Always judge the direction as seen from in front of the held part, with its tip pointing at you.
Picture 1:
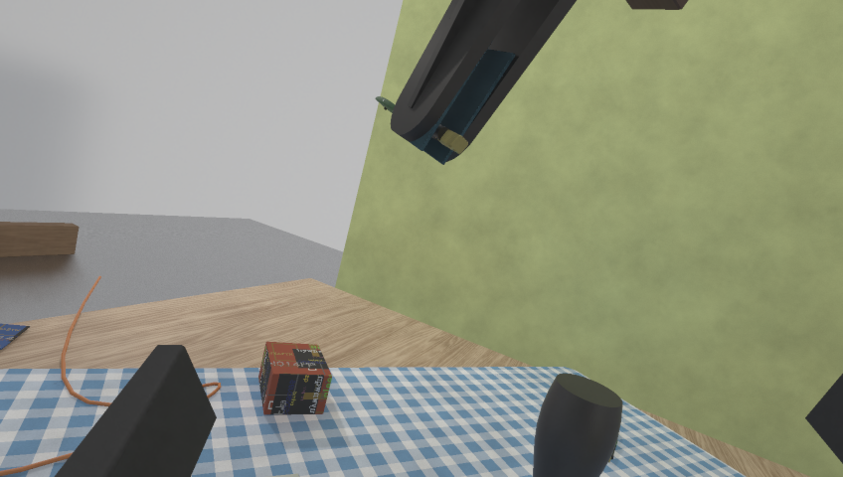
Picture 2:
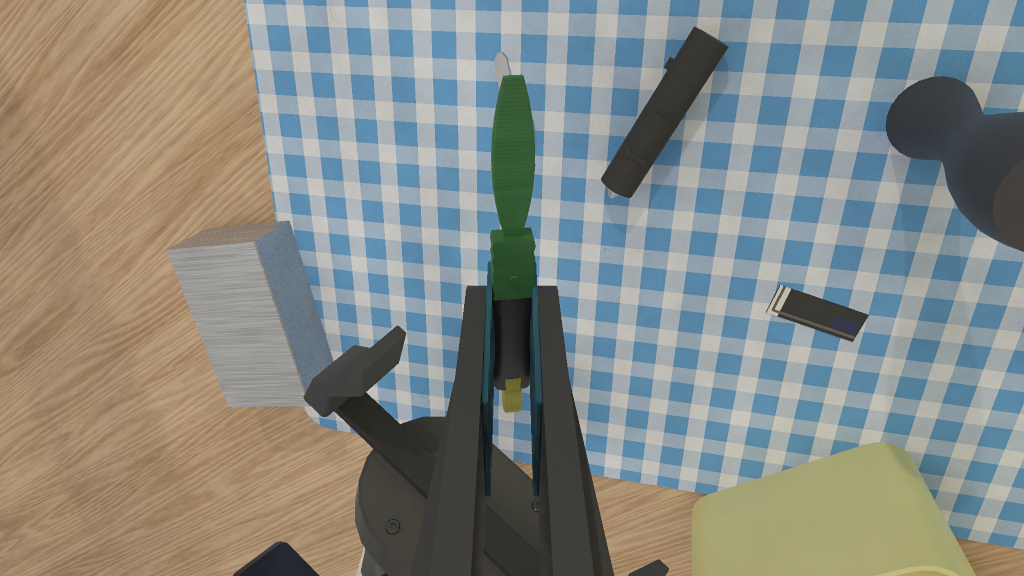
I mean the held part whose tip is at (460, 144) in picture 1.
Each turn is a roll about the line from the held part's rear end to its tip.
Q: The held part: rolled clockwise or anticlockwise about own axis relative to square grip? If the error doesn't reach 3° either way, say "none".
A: clockwise
